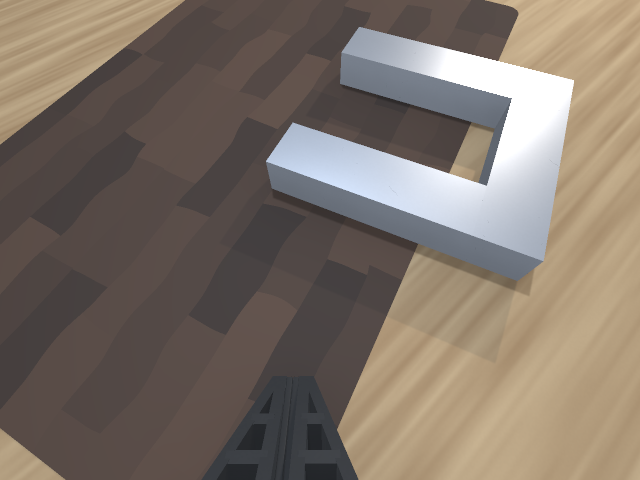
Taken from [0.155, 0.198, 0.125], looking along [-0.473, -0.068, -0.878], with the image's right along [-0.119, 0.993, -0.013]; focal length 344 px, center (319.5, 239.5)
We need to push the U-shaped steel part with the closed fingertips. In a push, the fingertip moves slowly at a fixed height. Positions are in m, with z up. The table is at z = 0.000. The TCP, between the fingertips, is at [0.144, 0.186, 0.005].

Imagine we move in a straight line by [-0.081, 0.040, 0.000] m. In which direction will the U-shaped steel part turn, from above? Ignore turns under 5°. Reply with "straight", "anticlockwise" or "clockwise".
straight
